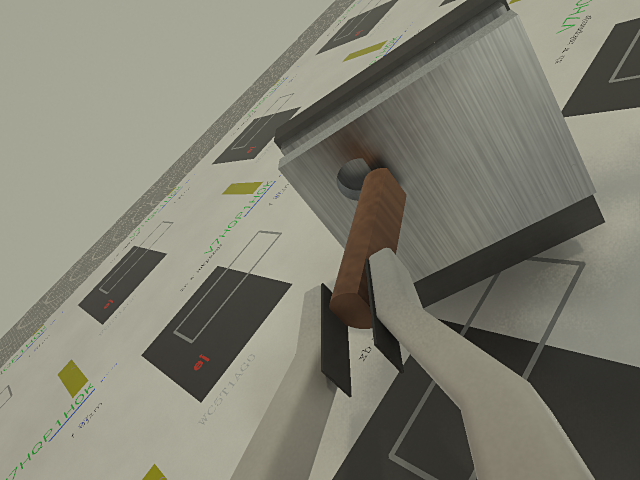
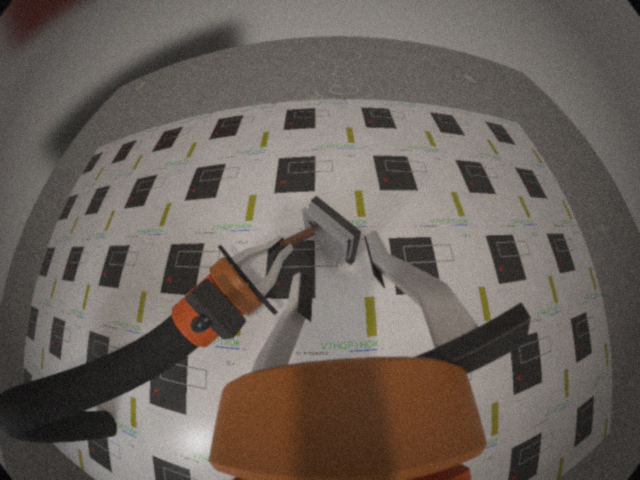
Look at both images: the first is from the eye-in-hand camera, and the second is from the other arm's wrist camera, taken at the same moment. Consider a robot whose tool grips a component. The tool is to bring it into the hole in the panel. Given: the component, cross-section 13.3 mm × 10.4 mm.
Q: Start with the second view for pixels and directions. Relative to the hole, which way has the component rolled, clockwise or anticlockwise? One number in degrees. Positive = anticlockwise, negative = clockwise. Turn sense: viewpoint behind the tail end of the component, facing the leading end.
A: +2

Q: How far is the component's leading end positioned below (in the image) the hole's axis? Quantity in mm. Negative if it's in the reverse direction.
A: +7.1

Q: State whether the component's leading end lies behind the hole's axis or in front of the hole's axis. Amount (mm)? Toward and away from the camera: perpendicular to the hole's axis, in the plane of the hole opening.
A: Behind, 1.6 mm

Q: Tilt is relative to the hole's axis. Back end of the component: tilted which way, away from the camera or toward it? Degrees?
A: Away from the camera, 8°

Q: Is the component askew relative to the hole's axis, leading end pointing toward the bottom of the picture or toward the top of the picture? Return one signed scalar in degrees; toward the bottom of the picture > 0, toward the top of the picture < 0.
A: +15

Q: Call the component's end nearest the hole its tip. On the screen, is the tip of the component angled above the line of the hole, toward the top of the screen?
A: No
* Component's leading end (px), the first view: (386, 186)
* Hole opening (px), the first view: (360, 180)
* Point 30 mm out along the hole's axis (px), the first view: (367, 238)
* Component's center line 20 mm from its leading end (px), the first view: (375, 233)
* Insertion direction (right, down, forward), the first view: [0.01, -0.58, 0.82]
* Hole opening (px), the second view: (312, 225)
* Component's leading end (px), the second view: (313, 230)
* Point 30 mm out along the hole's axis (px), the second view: (294, 239)
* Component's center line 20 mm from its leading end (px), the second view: (299, 237)
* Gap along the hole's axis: 2.9 mm
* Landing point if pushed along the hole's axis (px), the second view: (315, 229)
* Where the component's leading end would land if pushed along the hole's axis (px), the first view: (385, 181)

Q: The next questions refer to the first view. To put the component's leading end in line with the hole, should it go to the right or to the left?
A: Left

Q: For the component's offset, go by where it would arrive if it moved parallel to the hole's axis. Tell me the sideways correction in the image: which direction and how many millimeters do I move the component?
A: Left, 7.0 mm
